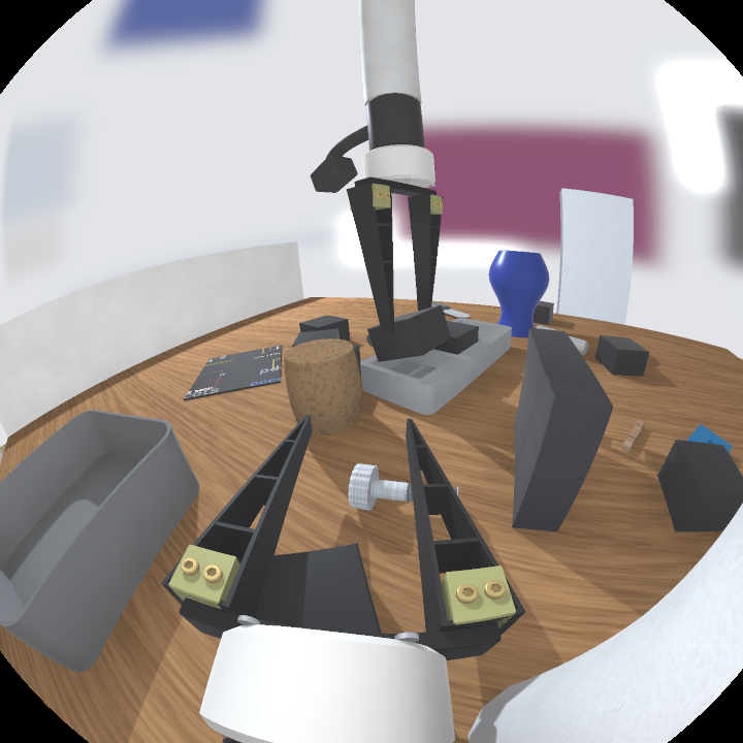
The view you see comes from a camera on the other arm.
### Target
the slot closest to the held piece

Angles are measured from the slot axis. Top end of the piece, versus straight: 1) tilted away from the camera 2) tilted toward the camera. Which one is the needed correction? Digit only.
2
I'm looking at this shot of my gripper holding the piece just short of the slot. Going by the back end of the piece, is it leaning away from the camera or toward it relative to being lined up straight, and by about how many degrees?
Away from the camera, 10°
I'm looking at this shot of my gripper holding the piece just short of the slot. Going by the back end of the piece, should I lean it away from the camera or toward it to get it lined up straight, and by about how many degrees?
Toward the camera, 10°
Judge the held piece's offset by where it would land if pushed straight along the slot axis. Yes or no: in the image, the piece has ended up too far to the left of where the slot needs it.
No
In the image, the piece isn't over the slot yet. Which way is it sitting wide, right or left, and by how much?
Right, 2.9 mm
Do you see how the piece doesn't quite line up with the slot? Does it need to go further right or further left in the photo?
It needs to go further left.
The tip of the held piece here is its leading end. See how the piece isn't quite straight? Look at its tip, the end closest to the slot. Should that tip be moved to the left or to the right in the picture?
Left
